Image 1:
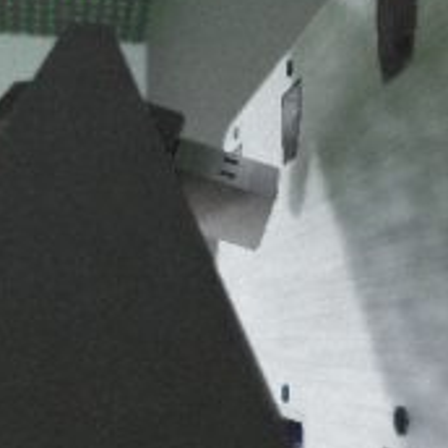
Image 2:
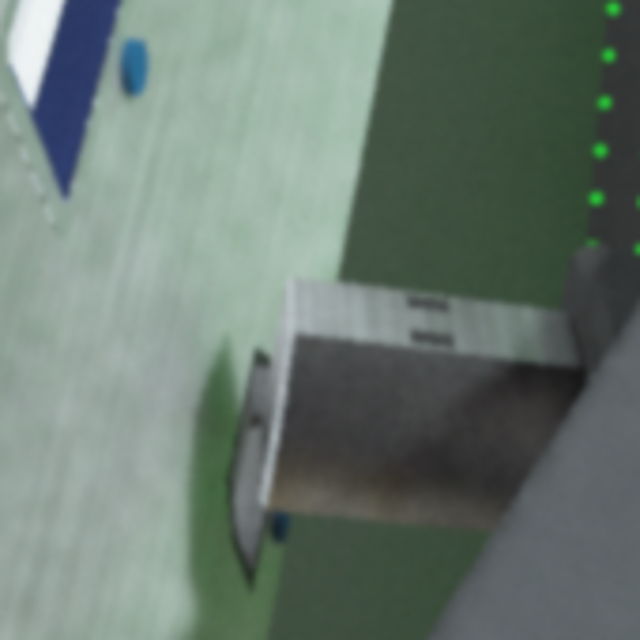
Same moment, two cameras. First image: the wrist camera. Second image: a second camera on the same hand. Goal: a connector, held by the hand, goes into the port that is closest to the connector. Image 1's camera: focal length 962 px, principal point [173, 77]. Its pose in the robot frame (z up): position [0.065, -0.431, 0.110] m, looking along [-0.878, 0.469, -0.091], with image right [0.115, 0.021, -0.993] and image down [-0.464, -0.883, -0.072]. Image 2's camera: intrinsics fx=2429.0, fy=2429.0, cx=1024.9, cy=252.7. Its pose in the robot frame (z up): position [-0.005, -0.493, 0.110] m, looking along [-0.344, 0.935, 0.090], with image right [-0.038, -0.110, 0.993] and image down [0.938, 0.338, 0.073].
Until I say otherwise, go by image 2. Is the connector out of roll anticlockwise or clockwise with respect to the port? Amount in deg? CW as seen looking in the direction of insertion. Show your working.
Across its leading end, its midline runs from [260, 462] to [287, 303]
Matched to the port, that would run from [263, 424] to [284, 341]
So it's rolled about 36° clockwise
Final answer: 36° clockwise

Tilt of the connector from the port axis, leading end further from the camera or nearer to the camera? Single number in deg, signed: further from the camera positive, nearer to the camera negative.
-15

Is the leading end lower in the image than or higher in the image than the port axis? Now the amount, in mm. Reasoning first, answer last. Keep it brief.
Leading end at [273, 383], port at [255, 458]
Gap along the axis ≈ 2.6 mm
Pushed straight in, it lands at [208, 379]
Its miss has a component of 75.5 px toward the top of the picture
Scale that way ≈ 23.39 px/mm
Offset = 75.5 / 23.39 = 3.2 mm
Final answer: 3.2 mm higher

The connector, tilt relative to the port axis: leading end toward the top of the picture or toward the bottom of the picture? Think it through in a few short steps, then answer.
Leading end at [273, 383]
10 mm back along its center line: [517, 411]
If it were straight, that would be at [520, 400]
The difference has a component of 10.8 px toward the bottom of the picture
At about 23.93 px/mm, that's 10.8 / 23.93 = 0.5 mm
Its tail end leans asin(0.5 / 10) = 3° that way, so its leading end points toward the top of the picture
Final answer: Up

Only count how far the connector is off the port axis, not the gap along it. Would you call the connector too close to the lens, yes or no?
Yes

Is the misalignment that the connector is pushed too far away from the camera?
No
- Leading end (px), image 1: [269, 212]
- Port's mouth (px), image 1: [290, 123]
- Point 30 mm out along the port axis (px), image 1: [28, 105]
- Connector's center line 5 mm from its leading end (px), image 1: [226, 198]
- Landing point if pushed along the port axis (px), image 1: [293, 213]

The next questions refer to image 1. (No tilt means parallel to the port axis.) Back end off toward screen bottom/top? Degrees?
Toward screen top, 13°
